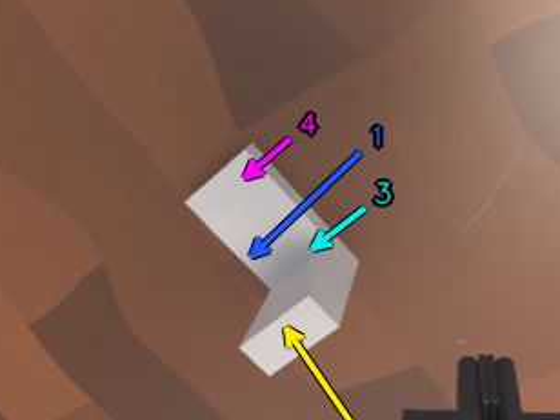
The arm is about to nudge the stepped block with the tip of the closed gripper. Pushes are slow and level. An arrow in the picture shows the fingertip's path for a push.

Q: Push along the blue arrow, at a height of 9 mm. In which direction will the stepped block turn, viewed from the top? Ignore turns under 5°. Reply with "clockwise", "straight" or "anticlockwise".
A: anticlockwise
